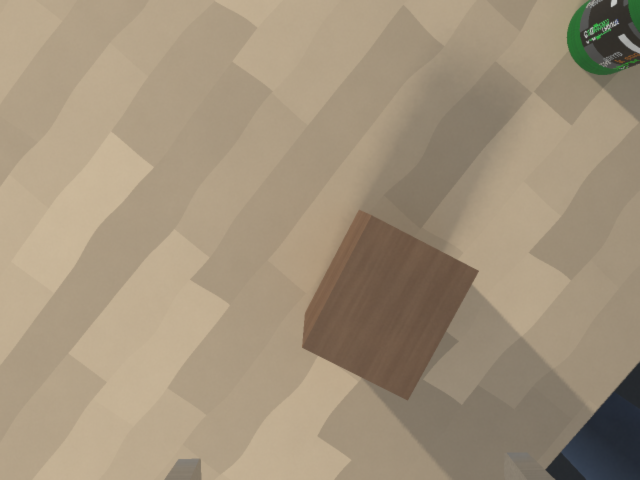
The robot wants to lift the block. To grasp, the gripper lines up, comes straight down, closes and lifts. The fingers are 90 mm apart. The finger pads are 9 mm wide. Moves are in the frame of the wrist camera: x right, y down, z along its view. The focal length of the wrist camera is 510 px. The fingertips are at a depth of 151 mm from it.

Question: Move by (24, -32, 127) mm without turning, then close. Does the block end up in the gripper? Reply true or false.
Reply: true

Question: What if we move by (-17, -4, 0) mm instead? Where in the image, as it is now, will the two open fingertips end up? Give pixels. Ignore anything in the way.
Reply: (144, 457) and (448, 451)

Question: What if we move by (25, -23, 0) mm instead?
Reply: (285, 390) and (588, 385)
